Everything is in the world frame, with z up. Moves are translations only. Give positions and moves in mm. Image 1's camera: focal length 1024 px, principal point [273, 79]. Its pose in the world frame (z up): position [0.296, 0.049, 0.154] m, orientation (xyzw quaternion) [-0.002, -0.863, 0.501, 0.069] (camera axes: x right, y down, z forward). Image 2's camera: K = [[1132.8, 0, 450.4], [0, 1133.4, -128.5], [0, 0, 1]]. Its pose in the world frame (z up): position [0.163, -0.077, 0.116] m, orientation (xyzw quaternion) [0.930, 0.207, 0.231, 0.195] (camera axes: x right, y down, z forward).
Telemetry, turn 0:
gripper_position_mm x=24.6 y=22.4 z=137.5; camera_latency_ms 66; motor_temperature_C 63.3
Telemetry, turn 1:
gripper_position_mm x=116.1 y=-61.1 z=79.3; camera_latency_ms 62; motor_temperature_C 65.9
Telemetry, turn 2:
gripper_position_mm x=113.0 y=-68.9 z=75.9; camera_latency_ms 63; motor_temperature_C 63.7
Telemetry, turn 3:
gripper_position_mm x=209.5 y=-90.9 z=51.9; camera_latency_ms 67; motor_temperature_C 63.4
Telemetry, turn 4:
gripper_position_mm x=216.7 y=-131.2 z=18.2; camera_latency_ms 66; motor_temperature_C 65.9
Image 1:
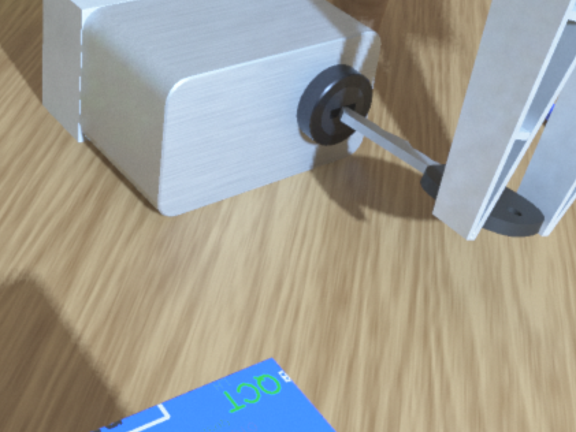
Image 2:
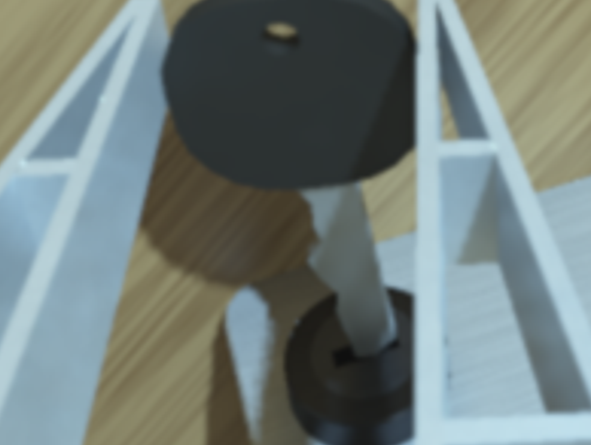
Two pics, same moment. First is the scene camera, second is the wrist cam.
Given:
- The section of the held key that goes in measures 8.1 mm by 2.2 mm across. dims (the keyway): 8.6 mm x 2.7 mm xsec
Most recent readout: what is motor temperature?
65.9 C
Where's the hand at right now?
x=216.7 y=-131.2 z=18.2
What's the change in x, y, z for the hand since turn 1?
x=100.6 y=-70.1 z=-61.1
